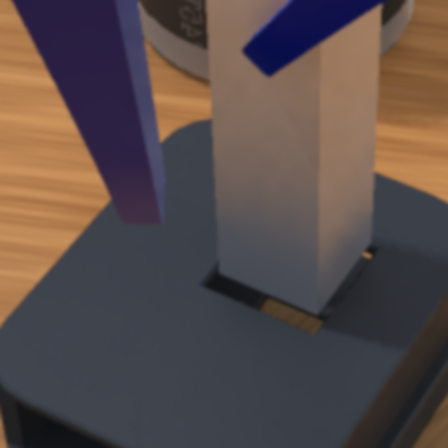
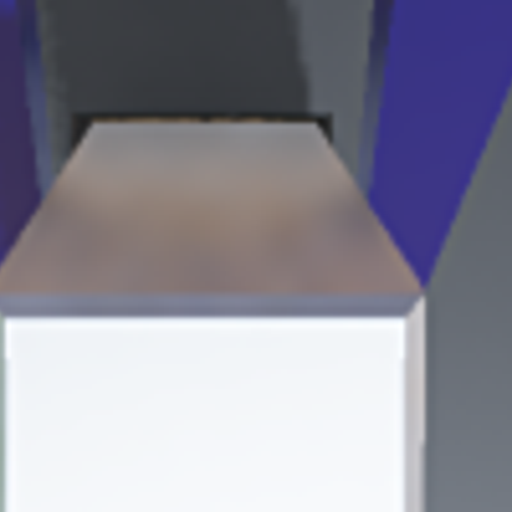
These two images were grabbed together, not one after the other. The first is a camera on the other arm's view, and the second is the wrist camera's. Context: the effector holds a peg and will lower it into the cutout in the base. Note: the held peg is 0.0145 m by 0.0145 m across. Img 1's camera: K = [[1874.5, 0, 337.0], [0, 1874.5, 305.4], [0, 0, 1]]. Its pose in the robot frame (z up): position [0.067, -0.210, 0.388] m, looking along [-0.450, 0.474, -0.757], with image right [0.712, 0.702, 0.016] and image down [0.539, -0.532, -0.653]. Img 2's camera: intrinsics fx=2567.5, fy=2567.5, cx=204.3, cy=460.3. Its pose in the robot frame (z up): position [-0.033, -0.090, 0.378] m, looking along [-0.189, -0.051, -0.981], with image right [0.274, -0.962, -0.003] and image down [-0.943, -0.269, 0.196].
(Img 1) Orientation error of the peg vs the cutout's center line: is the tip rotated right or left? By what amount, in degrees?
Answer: 0°
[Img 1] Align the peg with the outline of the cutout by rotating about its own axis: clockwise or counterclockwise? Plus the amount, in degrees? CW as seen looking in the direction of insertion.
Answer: 0°
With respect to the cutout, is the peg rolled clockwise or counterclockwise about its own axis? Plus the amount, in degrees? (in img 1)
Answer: 0°
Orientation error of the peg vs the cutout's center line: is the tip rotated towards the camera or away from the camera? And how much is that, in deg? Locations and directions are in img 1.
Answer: 0°
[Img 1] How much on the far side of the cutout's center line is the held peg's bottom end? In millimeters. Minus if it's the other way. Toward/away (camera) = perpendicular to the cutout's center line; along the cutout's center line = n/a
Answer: -0.6
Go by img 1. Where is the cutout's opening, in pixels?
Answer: [290, 266]
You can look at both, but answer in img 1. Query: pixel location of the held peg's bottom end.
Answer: [295, 261]
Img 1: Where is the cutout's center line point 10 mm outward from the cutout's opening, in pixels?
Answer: [289, 214]
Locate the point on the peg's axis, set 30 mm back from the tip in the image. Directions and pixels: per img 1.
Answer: [295, 92]
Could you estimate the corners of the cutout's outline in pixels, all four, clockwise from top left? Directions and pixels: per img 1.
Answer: [267, 204], [375, 248], [314, 332], [203, 284]
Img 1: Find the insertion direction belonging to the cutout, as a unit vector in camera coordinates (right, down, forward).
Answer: [-0.02, 0.65, 0.76]
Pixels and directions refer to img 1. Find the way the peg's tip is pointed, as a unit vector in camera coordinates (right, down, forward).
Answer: [-0.02, 0.65, 0.76]
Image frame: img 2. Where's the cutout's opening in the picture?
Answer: [202, 242]
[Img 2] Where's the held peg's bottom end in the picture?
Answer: [204, 230]
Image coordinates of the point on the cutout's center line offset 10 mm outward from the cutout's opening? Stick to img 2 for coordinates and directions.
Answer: [202, 259]
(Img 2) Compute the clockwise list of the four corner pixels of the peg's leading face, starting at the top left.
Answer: [107, 132], [302, 132], [301, 326], [108, 326]
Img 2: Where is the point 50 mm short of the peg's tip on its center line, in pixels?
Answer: [204, 342]
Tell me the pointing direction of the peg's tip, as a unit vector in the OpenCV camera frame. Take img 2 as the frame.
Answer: [0.00, -0.19, 0.98]
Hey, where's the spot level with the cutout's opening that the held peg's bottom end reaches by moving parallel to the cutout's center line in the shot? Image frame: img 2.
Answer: [204, 227]
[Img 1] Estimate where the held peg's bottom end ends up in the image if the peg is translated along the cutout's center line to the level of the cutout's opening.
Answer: [295, 269]
